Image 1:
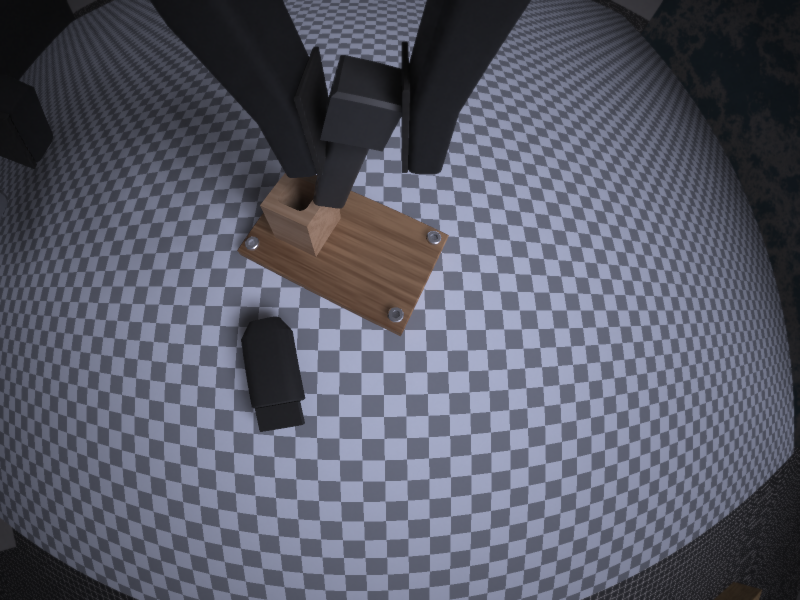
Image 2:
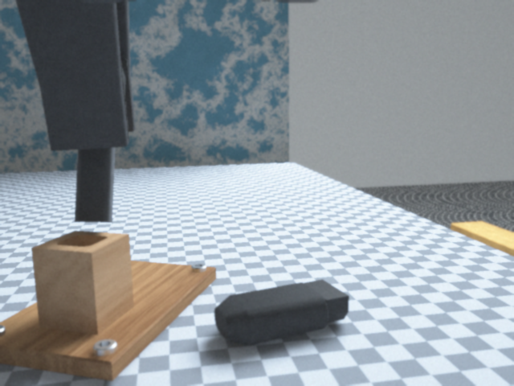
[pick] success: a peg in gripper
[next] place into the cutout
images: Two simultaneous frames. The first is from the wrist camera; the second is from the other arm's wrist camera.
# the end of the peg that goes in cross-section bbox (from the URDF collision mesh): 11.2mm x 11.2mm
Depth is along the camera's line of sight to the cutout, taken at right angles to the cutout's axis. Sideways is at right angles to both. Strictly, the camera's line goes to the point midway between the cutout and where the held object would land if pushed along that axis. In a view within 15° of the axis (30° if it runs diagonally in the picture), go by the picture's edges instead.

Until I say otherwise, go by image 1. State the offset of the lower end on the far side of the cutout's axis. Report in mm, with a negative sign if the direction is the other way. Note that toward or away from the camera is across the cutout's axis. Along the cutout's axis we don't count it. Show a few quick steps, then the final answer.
Image 1: lower end at (330,193), cutout at (298,193)
Image 2: lower end at (93,222), cutout at (82,240)
Let g be the gap along the axis, d the offset away from image 1's camera, and s the offset to the right in image 1
s ≈ 11.1 mm
In image 1 it looks -3.0 mm out along the axis: 0.6 g + 0.8 d - 0.06 s = -3.0
In image 2 it looks 5.7 mm out along the axis: 0.97 g - 0.02 d + 0.25 s = 5.7
Solving: g = 2.9 mm, d = -5.1 mm
Answer: -5.1

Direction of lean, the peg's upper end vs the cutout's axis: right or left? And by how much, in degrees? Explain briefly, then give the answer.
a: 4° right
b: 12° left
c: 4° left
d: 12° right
Lower end at (330,193)
50 mm back along its center line: (367,89)
If it were straight, that would be at (317,75)
The difference has a component of 45.4 px right
At about 4.34 px/mm, that's 45.4 / 4.34 = 10.5 mm
Its upper end leans asin(10.5 / 50) = 12° that way, so its lower end points left
Answer: d

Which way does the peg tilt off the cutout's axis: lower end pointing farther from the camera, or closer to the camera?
Farther

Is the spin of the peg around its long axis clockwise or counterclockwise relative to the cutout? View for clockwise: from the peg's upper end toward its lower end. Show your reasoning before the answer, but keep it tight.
Across its lower end, its midline runs from (314,191) to (345,195)
Matched to the cutout, that would run from (316,185) to (343,201)
So it's rolled about 25° counterclockwise
Answer: Counterclockwise

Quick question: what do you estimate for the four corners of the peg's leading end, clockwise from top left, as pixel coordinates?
(316,177), (346,182), (344,209), (312,205)

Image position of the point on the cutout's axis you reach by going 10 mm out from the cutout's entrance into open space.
(294,177)

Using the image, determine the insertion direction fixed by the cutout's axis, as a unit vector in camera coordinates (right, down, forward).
[-0.11, 0.29, 0.95]

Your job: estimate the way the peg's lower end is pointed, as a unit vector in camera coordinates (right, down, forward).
[-0.34, 0.21, 0.92]

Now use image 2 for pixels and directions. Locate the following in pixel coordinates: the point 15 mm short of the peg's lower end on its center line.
(95,178)

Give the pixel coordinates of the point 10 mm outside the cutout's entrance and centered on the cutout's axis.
(80,209)

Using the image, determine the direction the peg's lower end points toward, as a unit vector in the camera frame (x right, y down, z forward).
[-0.02, 1.00, -0.07]

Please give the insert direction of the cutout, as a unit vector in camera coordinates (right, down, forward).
[0.01, 0.98, 0.18]

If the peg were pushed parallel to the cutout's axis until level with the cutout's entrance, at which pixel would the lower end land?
(94,230)

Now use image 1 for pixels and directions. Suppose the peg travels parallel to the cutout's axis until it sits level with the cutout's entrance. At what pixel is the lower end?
(330,198)
